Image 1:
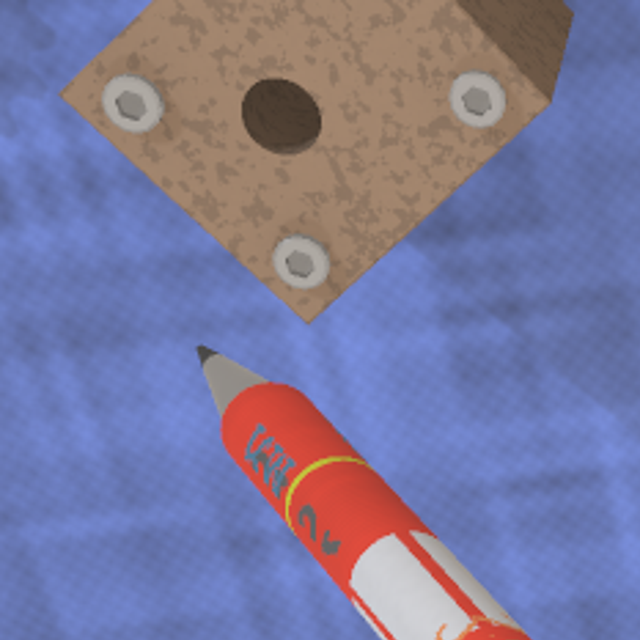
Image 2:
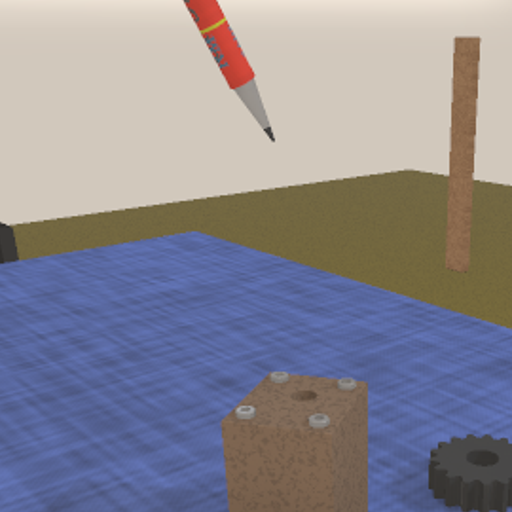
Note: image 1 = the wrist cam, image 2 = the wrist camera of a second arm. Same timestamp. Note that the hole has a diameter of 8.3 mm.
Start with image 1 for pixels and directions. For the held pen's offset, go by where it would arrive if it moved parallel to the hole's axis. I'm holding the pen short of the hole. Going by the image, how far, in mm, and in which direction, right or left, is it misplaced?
6 mm, right
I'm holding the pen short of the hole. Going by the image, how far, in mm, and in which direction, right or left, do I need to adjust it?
6 mm, left
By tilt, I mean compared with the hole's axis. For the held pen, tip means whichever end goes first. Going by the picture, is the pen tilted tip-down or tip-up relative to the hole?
tip-up
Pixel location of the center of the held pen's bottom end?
(201, 349)
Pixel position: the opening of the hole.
(281, 117)
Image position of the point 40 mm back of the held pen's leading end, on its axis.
(384, 558)
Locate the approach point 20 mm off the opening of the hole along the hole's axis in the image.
(248, 166)
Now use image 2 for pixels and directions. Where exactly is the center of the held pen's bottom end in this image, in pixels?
(273, 141)
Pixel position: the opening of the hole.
(303, 395)
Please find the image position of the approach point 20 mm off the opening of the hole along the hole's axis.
(301, 334)
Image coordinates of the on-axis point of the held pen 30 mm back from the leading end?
(215, 29)
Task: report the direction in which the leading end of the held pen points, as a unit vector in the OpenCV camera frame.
[0.40, 0.71, 0.58]
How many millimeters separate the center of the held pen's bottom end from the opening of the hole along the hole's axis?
75 mm
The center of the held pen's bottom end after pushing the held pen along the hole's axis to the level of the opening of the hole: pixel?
(287, 400)
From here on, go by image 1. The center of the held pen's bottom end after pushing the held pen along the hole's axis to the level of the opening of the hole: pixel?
(338, 114)
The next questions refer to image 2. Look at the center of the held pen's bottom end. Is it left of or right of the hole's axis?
Left
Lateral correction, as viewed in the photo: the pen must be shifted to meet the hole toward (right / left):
Right
